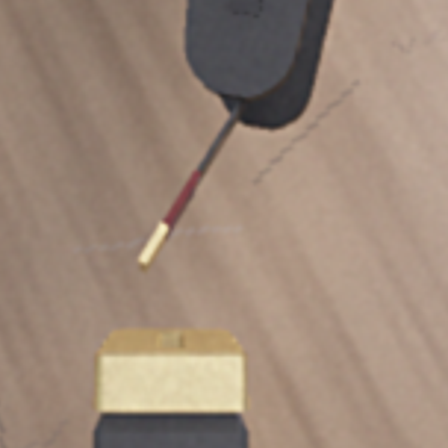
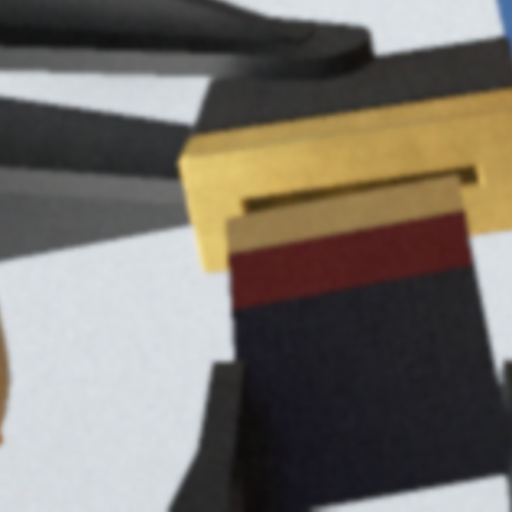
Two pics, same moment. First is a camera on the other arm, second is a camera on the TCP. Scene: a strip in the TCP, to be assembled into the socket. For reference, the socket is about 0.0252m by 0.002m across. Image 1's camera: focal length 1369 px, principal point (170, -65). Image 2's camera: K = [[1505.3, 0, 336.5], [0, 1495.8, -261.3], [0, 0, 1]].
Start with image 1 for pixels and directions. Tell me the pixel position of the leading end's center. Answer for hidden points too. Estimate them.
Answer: (142, 267)
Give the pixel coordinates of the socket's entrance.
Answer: (170, 339)
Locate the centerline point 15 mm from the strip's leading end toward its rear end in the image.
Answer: (219, 143)
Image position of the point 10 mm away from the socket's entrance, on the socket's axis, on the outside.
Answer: (170, 238)
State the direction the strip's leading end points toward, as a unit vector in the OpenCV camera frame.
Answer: [-0.53, 0.81, -0.24]
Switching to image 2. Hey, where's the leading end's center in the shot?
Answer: (341, 198)
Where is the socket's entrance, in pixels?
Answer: (360, 192)
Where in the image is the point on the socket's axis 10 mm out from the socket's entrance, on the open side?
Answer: (358, 236)
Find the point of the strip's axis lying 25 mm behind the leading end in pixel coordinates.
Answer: (373, 443)
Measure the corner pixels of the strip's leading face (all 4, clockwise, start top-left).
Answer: (227, 217), (455, 175), (456, 179), (228, 221)
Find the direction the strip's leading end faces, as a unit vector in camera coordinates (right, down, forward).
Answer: [-0.11, -0.63, 0.77]
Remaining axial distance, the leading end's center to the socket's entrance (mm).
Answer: 7.2 mm
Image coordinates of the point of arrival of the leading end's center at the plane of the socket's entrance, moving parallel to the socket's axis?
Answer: (344, 168)
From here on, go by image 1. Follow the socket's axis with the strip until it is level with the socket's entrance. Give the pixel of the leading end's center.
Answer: (142, 339)
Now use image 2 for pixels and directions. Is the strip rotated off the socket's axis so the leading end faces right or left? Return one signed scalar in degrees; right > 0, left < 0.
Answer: -10
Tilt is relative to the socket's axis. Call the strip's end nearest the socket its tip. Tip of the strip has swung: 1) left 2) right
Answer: 1
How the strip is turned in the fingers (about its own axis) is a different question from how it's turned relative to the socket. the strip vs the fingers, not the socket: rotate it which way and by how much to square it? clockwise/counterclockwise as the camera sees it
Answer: clockwise, 8°
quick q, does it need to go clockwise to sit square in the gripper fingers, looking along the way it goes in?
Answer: yes
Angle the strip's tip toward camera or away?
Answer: away
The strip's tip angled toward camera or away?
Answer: toward
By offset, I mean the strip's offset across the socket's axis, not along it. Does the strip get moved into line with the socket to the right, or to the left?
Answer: right
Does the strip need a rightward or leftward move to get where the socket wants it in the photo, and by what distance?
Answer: Rightward, 1.9 mm
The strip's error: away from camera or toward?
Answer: Toward the camera.
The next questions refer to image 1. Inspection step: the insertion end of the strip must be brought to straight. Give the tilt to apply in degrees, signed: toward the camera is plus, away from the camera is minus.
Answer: -3°
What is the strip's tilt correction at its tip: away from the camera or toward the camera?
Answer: The tip needs 3° away from the camera.
